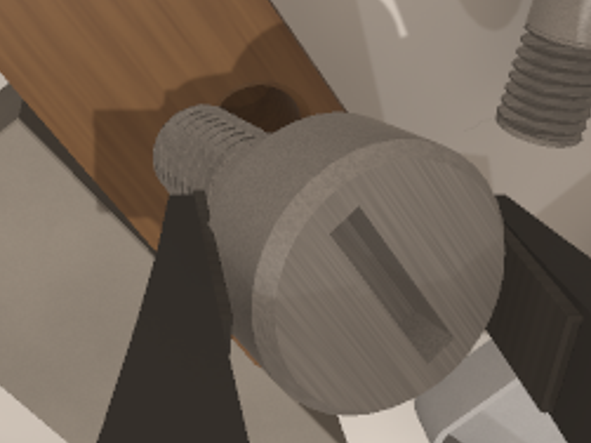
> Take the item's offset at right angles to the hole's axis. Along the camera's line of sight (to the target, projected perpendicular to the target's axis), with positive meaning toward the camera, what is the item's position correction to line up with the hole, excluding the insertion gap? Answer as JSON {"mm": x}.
{"mm": -11.0}
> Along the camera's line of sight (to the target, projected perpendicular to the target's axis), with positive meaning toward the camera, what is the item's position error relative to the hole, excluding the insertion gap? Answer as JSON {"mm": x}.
{"mm": 11.0}
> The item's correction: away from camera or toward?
Away from the camera.
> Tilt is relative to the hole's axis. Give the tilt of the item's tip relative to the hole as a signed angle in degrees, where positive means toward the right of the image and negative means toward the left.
-20°
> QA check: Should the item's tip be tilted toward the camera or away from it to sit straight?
The tip should be tilted 6° toward the camera.
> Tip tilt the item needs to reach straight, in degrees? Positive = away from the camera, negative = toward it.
-6°
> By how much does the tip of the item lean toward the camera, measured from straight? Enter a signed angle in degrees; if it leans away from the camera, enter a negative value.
-6°
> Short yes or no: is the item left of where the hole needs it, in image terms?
Yes
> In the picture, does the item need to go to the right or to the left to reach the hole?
It needs to go to the right.
